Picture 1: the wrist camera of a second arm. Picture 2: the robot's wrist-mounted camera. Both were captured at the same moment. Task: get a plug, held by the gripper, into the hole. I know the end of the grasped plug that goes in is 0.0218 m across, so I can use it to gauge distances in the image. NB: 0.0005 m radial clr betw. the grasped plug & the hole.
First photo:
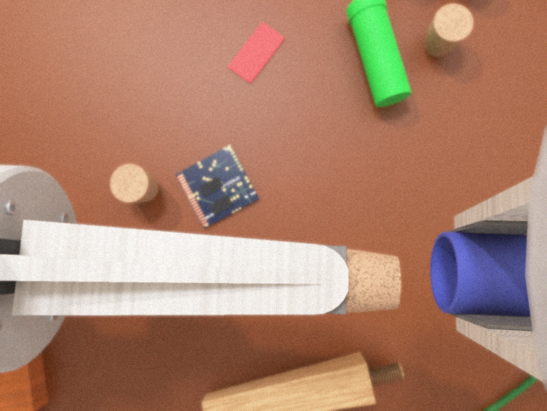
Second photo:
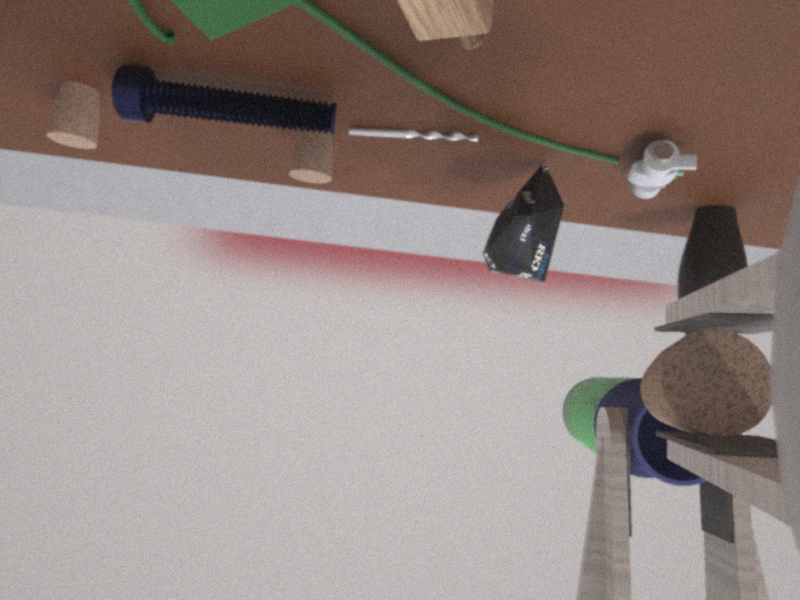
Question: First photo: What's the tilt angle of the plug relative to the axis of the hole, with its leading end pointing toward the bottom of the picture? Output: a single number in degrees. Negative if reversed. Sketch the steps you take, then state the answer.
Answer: Leading end at [396, 282]
10 mm back along its center line: [367, 281]
If it were straight, that would be at [367, 281]
The difference has a component of 0.0 px toward the bottom of the picture
At about 2.88 px/mm, that's 0.0 / 2.88 = 0.0 mm
Its back end leans asin(0.0 / 10) = 0° that way
Final answer: 0
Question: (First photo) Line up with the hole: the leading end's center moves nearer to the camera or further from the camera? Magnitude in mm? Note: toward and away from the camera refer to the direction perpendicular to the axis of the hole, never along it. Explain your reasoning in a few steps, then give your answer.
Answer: The first photo: leading end at [396, 282], hole at [443, 271]
The second photo: leading end at [676, 390], hole at [680, 438]
Let g be the gap along the axis, d the offset away from the first photo's camera, and s the offset downward in the first photo
s ≈ 4.1 mm
In the first photo it looks 15.1 mm out along the axis: 0.94 g + 0.33 d = 15.1
In the second photo it looks -11.5 mm across the axis (down is positive): -0.96 d + 0.28 s = -11.5
Solving: g = 11.4 mm, d = 13.2 mm
Final answer: nearer, 13.2 mm
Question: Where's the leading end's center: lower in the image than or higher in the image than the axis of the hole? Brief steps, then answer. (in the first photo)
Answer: Leading end at [396, 282], hole at [443, 271]
Gap along the axis ≈ 11.4 mm
Pushed straight in, it lands at [429, 283]
Its miss has a component of 12.4 px toward the bottom of the picture
Scale that way ≈ 3.03 px/mm
Offset = 12.4 / 3.03 = 4.1 mm
Final answer: lower
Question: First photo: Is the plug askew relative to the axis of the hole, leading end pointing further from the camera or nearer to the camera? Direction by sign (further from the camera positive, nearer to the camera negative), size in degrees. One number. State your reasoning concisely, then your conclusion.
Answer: If it were straight, the plug would be seen about 76° from end-on
It's seen about 82° from end-on
Its back end leans 82 - 76 = 6° further from the camera, so its leading end points nearer to the camera
Final answer: -6
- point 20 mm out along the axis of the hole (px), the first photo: [380, 269]
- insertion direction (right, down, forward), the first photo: [1.00, 0.03, -0.04]
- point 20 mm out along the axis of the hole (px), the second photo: [707, 446]
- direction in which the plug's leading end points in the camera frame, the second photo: [0.12, 0.22, 0.97]
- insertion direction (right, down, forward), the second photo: [0.12, 0.12, 0.99]
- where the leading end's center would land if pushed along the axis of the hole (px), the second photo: [663, 389]
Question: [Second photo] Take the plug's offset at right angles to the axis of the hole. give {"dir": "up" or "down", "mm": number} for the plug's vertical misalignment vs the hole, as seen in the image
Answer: {"dir": "up", "mm": 12.2}
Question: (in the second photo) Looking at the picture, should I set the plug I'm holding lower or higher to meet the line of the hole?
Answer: lower
